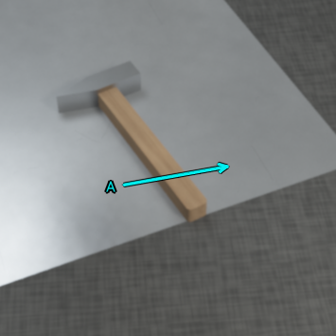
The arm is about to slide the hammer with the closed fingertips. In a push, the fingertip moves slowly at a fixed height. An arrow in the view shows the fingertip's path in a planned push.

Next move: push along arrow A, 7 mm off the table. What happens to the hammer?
It slides, and turns counterclockwise by about 25° (seen from above).
